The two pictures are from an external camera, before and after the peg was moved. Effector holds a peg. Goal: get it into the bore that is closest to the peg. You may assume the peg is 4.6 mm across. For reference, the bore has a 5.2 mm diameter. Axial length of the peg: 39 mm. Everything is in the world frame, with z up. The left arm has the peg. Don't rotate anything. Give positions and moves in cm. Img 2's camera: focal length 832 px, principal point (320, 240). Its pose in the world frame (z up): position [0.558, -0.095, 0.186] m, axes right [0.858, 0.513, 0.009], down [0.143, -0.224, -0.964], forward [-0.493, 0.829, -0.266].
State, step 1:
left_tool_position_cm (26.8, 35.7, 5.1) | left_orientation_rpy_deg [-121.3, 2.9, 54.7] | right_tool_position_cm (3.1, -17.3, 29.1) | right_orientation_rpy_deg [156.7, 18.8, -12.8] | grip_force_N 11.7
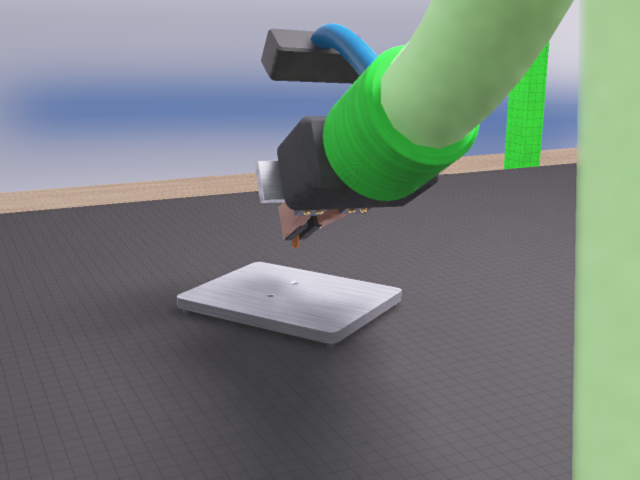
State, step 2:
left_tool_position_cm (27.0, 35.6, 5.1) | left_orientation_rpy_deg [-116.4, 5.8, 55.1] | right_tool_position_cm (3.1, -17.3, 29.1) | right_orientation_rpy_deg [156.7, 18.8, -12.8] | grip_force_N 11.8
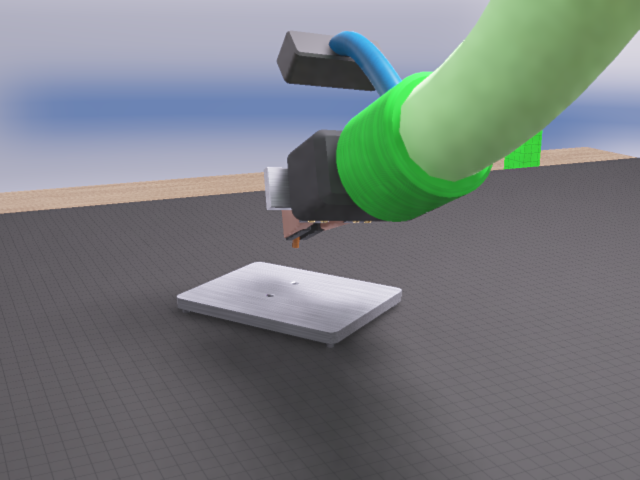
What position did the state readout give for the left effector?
(27.0, 35.6, 5.1)
